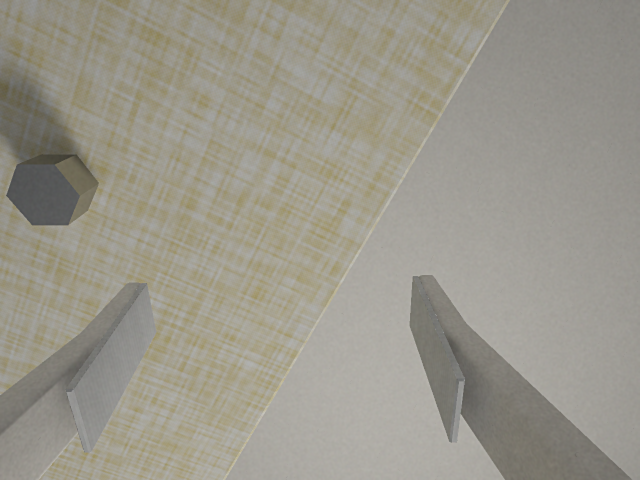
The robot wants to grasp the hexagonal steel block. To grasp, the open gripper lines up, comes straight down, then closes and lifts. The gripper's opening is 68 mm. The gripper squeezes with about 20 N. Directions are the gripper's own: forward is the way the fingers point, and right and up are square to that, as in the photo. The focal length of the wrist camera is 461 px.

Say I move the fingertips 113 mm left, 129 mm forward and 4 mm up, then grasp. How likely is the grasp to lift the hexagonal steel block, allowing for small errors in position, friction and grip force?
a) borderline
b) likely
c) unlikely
b
